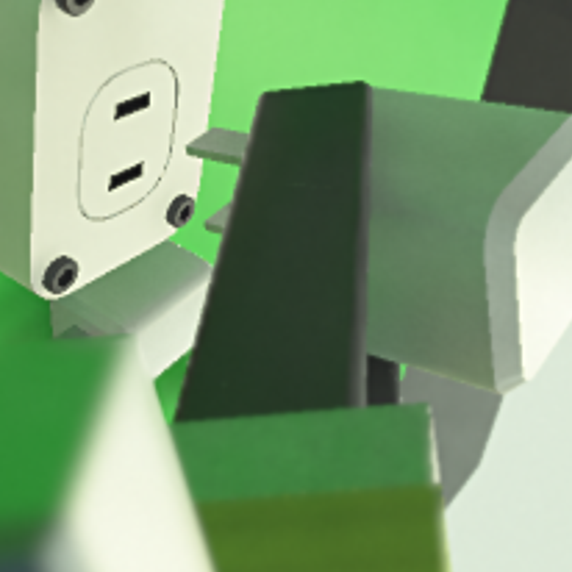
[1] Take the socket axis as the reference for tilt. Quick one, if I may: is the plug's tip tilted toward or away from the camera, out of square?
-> Away

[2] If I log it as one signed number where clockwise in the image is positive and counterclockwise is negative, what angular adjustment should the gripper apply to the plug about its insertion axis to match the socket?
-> 10°

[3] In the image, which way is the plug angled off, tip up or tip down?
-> Tip down

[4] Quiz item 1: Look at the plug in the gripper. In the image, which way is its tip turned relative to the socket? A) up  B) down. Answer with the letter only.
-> B

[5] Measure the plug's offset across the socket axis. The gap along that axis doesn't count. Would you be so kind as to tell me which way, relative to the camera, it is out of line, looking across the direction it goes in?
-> Toward the camera

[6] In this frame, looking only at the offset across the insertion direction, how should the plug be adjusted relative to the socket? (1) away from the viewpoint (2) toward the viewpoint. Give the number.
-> 1
